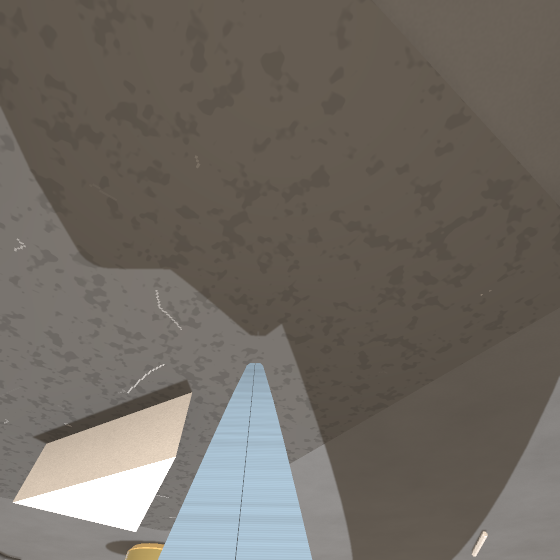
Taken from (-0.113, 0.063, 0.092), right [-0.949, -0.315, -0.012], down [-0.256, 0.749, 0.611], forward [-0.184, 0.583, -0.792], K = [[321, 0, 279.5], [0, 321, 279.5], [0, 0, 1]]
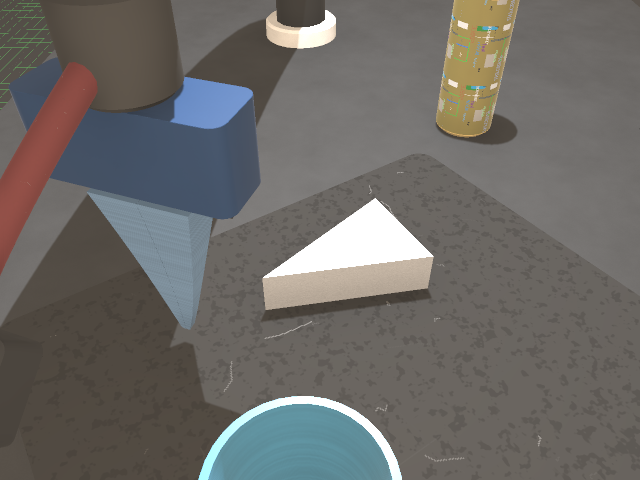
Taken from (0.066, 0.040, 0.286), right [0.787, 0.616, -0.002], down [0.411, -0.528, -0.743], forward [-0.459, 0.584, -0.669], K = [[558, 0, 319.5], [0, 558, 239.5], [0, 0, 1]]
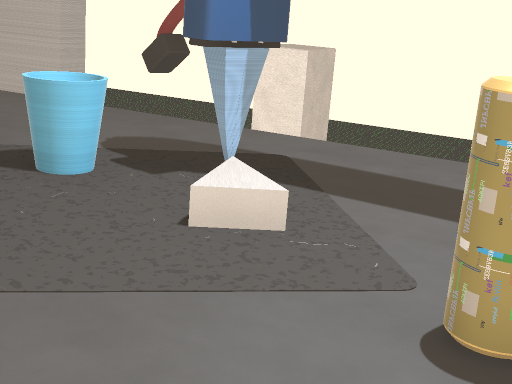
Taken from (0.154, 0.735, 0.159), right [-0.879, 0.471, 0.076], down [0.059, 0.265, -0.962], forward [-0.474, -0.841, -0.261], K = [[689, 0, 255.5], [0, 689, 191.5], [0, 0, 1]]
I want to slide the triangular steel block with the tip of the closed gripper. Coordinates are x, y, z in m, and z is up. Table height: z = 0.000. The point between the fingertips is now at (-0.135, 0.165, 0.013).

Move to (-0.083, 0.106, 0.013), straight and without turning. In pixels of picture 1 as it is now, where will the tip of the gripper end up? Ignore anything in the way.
(118, 188)

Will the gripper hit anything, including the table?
No

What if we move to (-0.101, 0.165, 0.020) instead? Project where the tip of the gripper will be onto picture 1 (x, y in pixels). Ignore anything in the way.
(159, 362)

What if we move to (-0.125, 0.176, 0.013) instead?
(223, 378)

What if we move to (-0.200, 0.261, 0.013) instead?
(314, 482)

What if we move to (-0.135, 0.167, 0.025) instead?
(250, 397)

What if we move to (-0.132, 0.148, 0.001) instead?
(260, 311)
